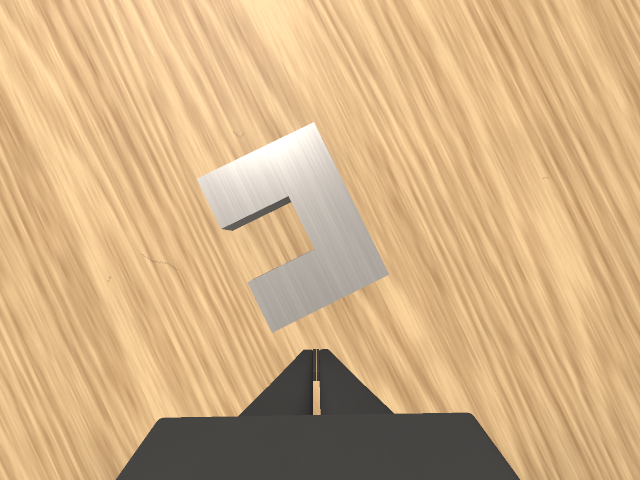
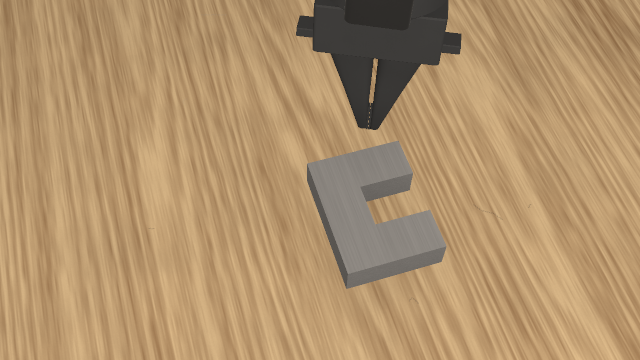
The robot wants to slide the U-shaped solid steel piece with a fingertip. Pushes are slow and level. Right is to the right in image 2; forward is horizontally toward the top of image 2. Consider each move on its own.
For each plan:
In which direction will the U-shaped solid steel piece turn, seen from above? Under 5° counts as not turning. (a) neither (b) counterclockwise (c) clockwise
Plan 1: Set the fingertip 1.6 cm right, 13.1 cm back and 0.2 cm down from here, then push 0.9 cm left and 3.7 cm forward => a
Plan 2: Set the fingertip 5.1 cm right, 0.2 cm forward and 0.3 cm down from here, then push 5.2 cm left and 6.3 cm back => b
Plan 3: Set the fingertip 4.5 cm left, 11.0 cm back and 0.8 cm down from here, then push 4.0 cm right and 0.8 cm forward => b
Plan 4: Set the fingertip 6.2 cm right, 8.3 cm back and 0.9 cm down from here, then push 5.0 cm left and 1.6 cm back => c
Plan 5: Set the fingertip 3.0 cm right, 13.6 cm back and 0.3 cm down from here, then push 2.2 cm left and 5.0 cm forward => a
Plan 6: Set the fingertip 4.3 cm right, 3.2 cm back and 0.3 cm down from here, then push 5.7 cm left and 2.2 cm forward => b
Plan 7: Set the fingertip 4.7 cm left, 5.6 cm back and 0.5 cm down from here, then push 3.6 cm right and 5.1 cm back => b
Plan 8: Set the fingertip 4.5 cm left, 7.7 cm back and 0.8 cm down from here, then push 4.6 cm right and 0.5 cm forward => b
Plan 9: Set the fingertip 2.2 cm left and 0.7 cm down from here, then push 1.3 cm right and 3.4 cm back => a
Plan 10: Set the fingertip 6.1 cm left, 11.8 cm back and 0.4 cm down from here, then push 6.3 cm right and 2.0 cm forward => b
